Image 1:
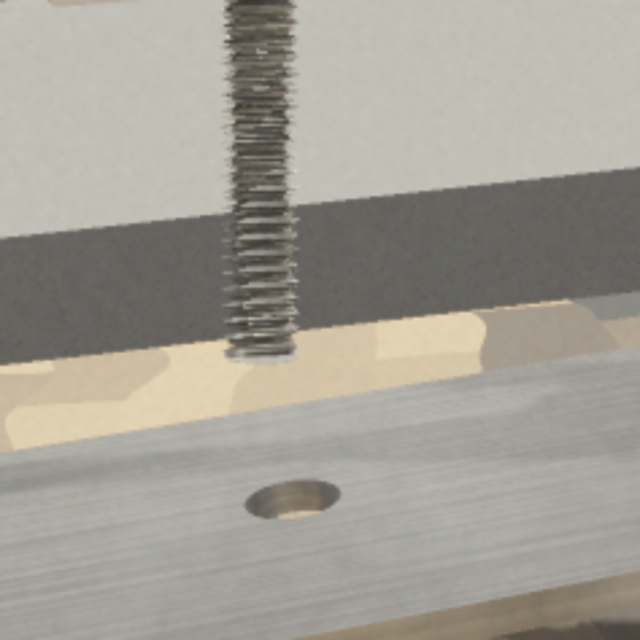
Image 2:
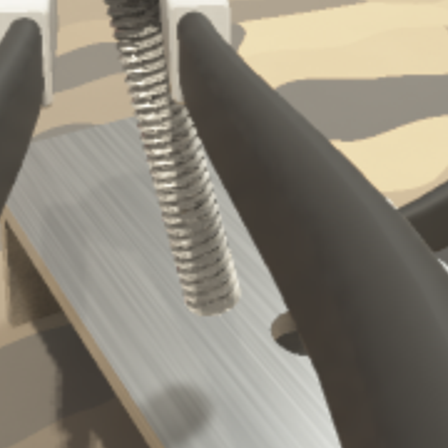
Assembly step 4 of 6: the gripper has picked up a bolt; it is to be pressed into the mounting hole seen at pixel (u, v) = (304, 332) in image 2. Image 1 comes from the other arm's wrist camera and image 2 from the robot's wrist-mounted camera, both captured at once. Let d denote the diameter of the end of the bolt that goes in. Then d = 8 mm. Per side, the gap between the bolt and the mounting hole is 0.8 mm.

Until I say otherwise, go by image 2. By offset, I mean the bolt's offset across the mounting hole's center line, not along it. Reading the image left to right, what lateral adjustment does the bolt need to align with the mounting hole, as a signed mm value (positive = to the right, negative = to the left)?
+12.4 mm
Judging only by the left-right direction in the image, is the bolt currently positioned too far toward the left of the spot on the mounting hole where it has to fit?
Yes
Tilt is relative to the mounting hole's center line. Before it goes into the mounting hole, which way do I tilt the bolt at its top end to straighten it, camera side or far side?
Camera side
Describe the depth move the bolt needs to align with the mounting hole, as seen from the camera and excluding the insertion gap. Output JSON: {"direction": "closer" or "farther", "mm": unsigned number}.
{"direction": "farther", "mm": 7.8}
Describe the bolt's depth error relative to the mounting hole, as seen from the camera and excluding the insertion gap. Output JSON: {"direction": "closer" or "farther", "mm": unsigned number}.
{"direction": "closer", "mm": 7.8}
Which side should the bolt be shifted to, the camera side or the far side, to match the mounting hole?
The far side, 7.8 mm.
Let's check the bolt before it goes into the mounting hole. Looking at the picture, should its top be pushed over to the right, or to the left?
Right
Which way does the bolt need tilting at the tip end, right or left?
Left
